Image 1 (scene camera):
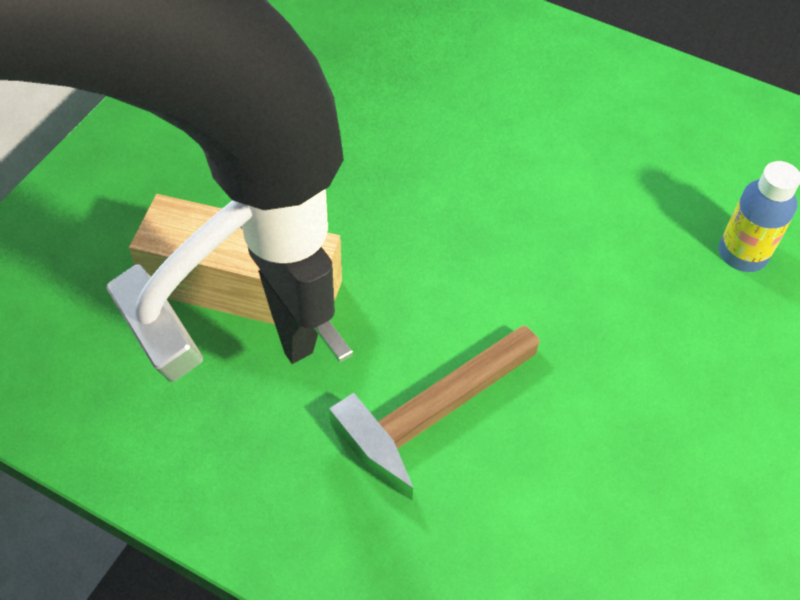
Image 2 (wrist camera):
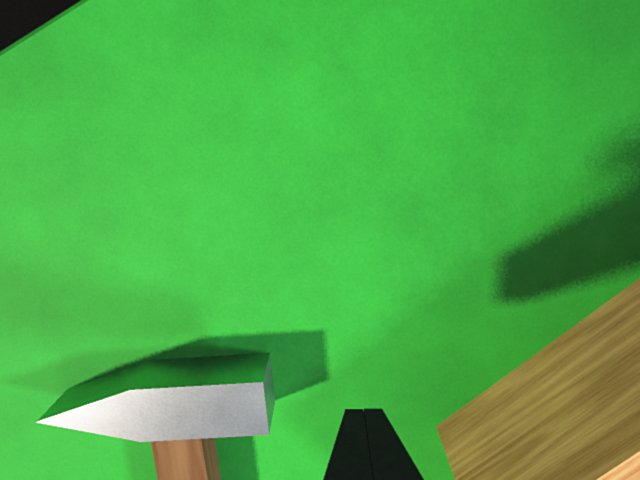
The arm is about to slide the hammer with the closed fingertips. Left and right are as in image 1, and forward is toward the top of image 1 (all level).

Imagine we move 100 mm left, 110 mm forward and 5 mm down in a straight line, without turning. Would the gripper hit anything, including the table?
Yes
